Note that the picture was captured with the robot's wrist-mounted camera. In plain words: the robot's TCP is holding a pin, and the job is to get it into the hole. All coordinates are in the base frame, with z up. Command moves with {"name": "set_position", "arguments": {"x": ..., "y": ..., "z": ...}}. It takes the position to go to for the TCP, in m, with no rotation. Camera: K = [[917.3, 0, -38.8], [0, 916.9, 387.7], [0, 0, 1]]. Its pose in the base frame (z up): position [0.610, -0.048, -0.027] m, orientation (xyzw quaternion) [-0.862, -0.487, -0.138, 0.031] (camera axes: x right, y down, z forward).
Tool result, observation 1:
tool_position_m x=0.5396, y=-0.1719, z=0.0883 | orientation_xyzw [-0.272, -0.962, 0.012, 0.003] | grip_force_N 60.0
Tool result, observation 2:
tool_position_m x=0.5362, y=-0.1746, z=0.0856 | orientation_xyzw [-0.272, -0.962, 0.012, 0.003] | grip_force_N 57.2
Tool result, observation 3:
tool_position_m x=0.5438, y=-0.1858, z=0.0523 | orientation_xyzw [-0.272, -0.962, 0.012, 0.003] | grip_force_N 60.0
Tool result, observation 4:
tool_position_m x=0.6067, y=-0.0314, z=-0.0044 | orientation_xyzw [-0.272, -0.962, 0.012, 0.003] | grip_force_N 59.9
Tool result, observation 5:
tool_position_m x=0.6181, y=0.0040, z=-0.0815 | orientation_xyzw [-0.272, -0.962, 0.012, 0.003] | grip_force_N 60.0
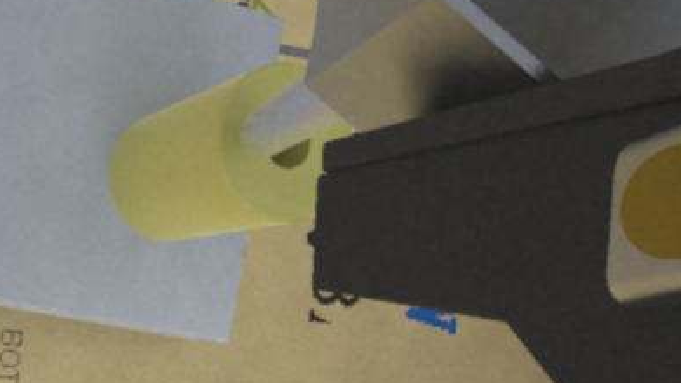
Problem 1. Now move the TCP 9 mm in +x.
{"name": "set_position", "arguments": {"x": 0.6271, "y": 0.0040, "z": -0.0815}}
